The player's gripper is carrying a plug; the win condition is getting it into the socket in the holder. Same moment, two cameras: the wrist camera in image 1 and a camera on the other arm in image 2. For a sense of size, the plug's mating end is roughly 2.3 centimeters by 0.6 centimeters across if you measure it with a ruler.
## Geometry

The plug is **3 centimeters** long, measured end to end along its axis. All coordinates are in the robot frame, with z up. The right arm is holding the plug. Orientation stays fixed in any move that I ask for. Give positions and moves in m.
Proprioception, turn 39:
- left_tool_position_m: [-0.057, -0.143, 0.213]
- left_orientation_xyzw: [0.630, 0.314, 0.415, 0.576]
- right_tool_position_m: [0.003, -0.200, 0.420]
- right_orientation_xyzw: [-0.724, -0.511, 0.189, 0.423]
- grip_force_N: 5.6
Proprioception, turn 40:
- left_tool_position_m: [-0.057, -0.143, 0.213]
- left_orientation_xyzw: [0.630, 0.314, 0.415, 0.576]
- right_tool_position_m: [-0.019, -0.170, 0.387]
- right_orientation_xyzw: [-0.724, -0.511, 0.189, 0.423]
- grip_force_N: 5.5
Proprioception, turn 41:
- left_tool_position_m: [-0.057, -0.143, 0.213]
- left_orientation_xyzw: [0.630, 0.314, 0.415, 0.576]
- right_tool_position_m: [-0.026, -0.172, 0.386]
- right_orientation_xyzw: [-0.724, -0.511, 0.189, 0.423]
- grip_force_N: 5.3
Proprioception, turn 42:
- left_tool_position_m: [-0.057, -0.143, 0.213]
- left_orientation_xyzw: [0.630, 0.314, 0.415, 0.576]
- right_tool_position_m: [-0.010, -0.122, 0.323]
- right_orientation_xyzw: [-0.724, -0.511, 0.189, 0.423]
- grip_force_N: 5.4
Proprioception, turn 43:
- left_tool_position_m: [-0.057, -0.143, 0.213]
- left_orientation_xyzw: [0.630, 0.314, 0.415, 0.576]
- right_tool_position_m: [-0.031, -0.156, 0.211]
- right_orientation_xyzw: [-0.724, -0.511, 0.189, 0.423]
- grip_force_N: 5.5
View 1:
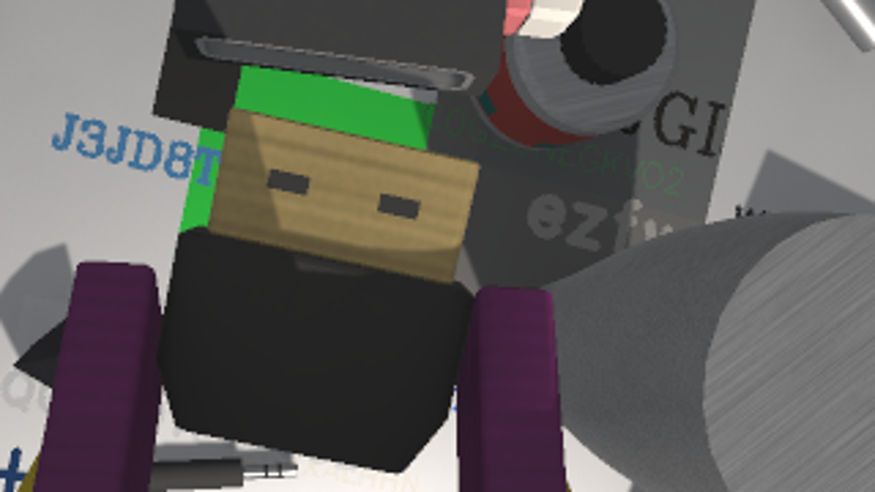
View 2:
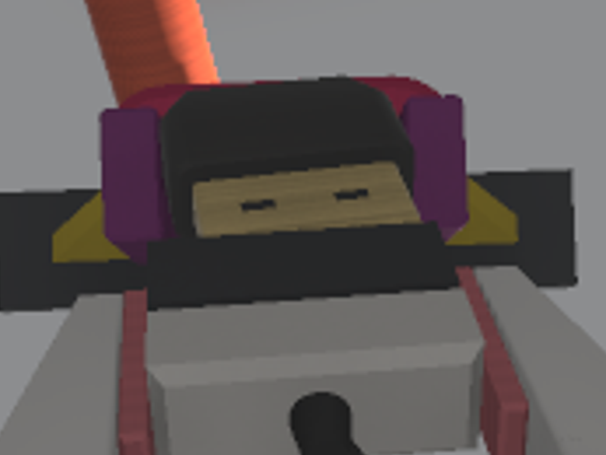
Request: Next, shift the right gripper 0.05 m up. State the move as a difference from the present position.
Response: [0.000, 0.000, 0.050]
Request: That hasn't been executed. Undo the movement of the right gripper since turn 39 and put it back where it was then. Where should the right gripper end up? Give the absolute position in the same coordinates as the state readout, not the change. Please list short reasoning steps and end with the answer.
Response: Now at [-0.031, -0.156, 0.211]
Move by [0.034, -0.044, 0.209]
x: -0.031 + 0.034 = 0.003
y: -0.156 - 0.044 = -0.200
z: 0.211 + 0.209 = 0.420
Final answer: [0.003, -0.200, 0.420]
